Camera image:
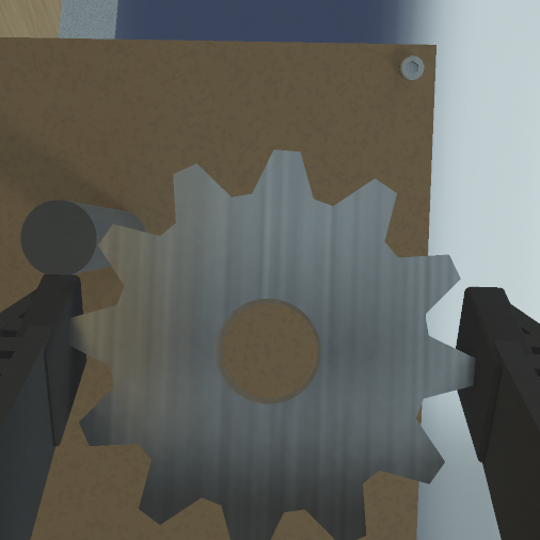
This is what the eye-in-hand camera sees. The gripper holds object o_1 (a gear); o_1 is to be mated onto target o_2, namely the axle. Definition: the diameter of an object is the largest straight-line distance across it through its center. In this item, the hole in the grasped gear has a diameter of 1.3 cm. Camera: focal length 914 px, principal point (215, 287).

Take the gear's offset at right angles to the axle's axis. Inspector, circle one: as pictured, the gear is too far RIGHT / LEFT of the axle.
Right
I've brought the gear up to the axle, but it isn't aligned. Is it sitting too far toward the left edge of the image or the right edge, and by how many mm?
The right edge, 33.7 mm
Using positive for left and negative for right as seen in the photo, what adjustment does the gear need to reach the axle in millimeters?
+33.7 mm
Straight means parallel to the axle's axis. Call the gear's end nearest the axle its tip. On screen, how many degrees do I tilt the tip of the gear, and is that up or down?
7°, up
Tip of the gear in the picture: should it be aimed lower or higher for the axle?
higher
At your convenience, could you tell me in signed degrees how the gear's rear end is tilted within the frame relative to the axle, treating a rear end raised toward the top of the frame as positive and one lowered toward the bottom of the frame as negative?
+7°
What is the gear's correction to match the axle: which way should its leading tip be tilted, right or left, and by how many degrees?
Left, 2 degrees
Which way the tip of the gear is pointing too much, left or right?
It points too much to the right.
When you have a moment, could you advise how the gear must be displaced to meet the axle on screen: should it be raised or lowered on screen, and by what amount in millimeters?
Raised, 15.2 mm
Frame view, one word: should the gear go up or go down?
up
